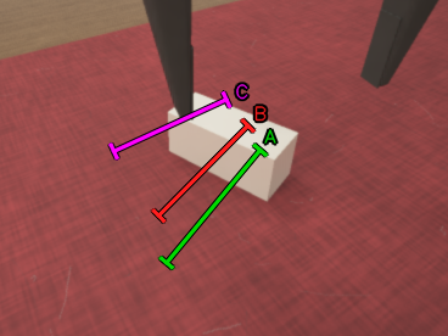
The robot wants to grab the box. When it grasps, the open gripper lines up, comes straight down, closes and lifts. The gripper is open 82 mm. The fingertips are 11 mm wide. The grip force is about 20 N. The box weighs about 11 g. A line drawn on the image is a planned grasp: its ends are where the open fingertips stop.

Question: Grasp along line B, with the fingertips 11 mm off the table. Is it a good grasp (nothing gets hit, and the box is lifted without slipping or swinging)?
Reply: Yes.
